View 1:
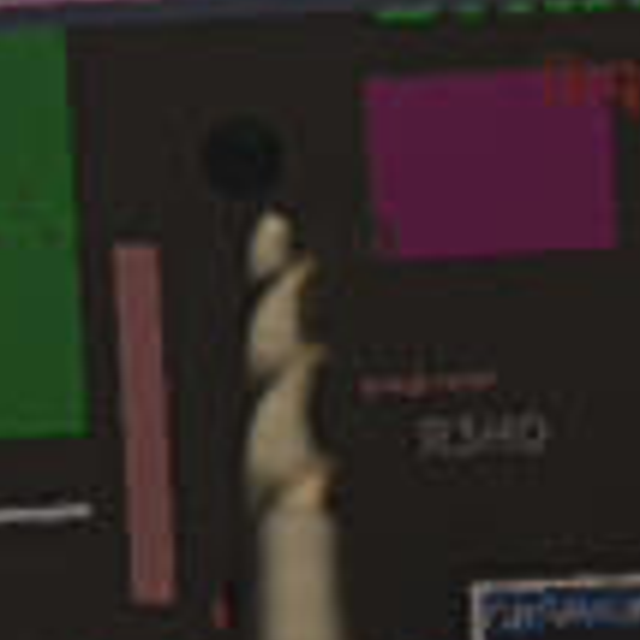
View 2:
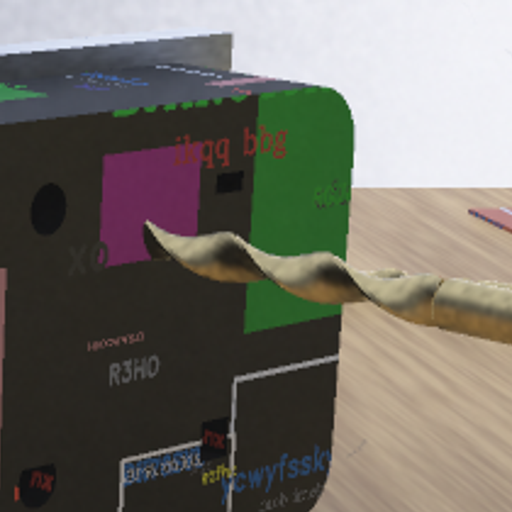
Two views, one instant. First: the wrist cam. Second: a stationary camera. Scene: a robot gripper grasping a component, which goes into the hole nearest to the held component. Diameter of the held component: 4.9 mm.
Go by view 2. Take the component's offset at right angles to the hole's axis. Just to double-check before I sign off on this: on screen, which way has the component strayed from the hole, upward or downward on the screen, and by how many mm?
Downward, 0.9 mm
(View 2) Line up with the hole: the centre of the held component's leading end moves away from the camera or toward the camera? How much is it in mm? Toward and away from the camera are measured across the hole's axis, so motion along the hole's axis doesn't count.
Toward, 3.2 mm
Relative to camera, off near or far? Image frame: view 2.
Far
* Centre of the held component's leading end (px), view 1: (288, 250)
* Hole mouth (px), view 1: (243, 158)
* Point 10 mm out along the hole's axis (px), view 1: (239, 215)
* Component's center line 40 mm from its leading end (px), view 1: (297, 608)
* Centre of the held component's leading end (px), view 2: (152, 241)
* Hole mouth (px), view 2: (48, 209)
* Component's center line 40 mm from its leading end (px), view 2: (484, 311)
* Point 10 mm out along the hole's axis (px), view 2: (121, 224)
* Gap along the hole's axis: 11.6 mm
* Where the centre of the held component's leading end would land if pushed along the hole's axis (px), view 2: (67, 223)
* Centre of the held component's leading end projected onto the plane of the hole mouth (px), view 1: (289, 182)
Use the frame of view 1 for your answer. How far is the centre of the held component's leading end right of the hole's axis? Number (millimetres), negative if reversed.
3.0
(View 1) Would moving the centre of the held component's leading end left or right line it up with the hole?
Left
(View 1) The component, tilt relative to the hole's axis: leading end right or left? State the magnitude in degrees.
Left, 1°
